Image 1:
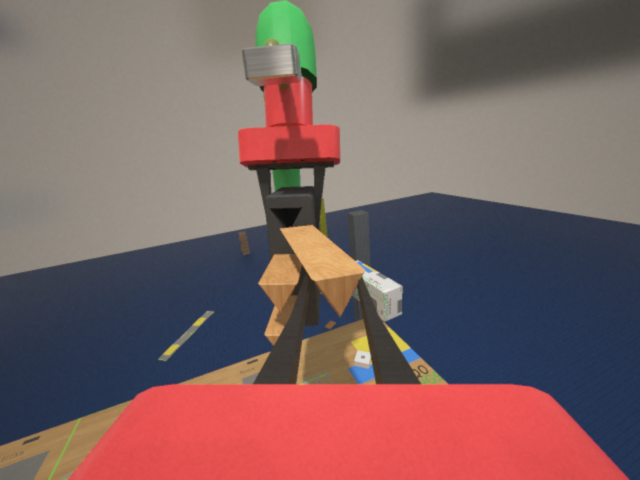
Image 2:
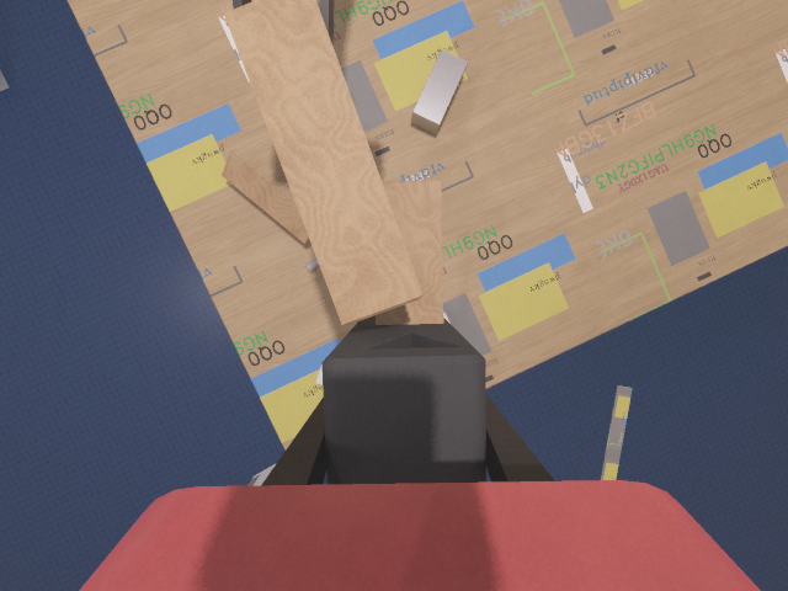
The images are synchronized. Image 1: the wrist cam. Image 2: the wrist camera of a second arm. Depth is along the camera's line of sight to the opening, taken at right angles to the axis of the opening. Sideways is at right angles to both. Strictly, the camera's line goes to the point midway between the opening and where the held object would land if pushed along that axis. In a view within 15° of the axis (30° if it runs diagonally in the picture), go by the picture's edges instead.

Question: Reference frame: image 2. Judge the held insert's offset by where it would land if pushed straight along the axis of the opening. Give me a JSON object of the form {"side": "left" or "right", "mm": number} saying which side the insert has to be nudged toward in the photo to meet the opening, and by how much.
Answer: {"side": "right", "mm": 11.8}
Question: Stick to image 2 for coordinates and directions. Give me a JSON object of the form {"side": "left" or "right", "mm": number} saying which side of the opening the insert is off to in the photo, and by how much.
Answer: {"side": "left", "mm": 11.8}
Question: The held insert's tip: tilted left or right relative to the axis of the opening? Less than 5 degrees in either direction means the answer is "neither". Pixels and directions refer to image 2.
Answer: right
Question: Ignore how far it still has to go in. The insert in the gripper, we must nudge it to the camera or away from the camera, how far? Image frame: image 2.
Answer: To the camera, 19.4 mm.
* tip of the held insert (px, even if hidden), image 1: (296,235)
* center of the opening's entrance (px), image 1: (286,217)
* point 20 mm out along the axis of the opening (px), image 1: (283,221)
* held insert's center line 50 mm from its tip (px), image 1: (307,249)
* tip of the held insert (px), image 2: (384,309)
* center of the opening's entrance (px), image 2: (412,341)
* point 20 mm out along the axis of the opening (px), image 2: (411,292)
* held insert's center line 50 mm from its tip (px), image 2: (346,207)
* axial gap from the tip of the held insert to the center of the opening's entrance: 11.1 mm
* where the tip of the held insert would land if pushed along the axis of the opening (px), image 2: (385,333)
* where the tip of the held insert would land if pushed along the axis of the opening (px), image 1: (297,233)
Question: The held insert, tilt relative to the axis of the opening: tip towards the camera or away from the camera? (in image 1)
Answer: away
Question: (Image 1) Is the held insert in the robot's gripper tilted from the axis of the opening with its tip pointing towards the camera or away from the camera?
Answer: away
